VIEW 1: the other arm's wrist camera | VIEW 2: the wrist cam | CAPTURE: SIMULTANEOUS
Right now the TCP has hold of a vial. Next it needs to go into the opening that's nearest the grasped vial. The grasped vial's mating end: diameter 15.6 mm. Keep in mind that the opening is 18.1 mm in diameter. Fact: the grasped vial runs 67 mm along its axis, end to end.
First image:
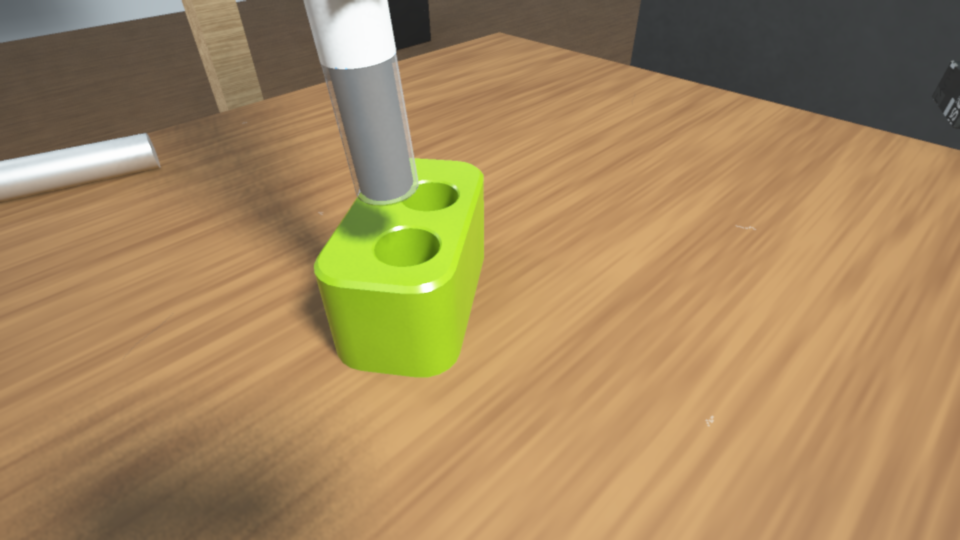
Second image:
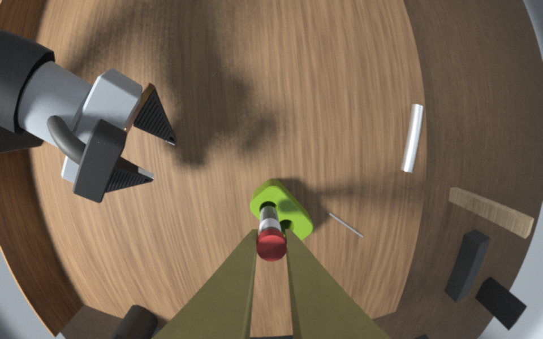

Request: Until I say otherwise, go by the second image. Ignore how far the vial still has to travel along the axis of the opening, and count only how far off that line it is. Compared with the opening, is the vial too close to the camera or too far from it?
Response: Too close
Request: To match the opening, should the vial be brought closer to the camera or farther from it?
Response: Farther
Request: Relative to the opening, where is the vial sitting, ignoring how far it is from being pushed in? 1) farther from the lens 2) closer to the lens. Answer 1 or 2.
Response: 2
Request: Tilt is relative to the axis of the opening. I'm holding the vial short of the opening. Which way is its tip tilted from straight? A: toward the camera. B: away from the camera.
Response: B
